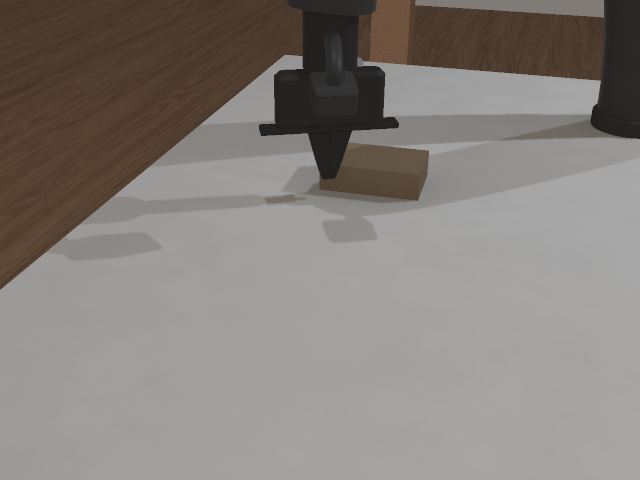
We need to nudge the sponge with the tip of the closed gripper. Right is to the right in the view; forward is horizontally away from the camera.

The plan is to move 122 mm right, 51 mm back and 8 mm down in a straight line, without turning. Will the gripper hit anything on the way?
No
